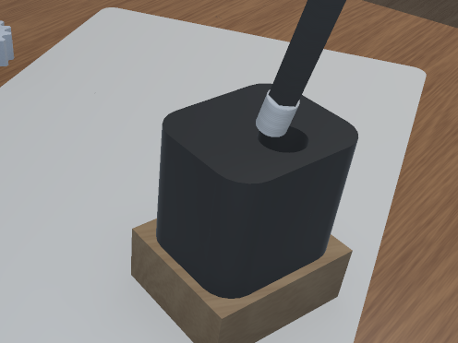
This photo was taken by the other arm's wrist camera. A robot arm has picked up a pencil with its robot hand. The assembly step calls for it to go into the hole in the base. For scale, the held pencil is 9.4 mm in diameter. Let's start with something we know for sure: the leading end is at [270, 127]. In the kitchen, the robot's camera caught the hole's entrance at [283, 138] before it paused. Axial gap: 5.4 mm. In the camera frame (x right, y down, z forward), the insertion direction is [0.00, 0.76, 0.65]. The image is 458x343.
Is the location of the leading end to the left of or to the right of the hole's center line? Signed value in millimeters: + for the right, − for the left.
-4.2
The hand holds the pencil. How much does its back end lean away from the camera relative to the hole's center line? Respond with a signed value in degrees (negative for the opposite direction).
-11
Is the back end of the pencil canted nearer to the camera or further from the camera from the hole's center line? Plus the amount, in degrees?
Nearer, 11 degrees
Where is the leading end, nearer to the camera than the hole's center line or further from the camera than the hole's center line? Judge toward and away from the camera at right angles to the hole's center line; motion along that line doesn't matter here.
Nearer
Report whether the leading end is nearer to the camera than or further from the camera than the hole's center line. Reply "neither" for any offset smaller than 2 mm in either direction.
Nearer
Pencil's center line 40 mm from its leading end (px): [321, 12]
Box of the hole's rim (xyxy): [257, 124, 308, 152]
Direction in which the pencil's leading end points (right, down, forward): [-0.13, 0.59, 0.80]
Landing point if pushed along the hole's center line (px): [267, 143]
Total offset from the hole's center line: 5.8 mm
